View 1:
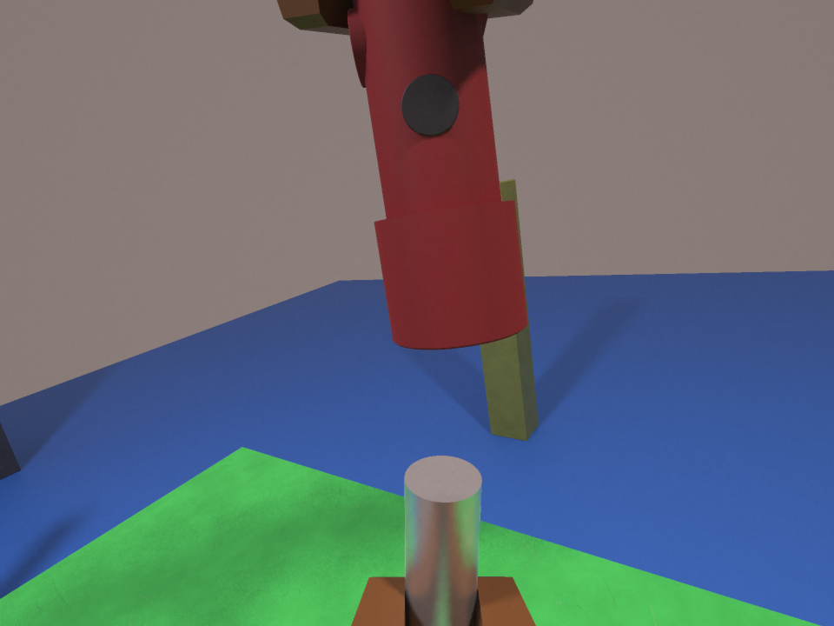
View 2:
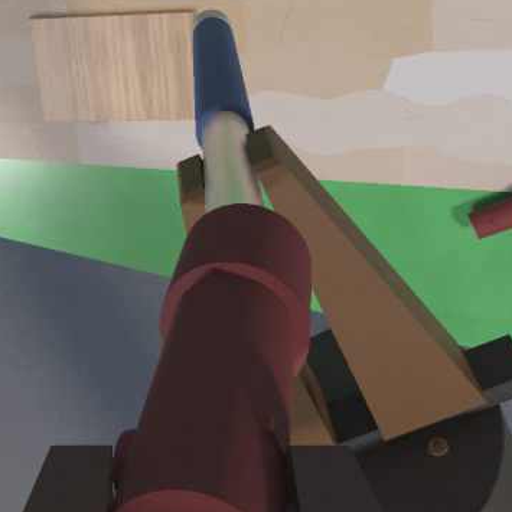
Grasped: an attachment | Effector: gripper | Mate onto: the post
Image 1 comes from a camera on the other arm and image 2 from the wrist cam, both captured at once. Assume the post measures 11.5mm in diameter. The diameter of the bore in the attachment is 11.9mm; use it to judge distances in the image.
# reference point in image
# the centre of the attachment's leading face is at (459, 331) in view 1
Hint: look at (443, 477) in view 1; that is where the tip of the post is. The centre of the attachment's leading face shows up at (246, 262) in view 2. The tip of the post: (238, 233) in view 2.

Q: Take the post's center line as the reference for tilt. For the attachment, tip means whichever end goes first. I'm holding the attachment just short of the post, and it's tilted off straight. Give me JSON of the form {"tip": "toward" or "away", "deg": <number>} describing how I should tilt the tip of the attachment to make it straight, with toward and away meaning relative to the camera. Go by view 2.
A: {"tip": "toward", "deg": 3}
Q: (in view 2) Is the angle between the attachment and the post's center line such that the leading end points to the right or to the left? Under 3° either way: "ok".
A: right
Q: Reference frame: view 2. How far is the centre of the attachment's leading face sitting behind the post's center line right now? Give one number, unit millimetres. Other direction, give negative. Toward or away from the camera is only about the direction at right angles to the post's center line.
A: -6.8
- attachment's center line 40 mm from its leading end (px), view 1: (421, 46)
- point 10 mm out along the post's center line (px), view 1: (444, 416)
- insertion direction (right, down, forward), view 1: [0.00, 0.96, 0.27]
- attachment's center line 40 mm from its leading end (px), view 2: (209, 457)
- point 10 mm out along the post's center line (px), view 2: (242, 263)
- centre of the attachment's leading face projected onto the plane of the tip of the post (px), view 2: (237, 200)
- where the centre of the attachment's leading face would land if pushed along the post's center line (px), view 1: (456, 453)
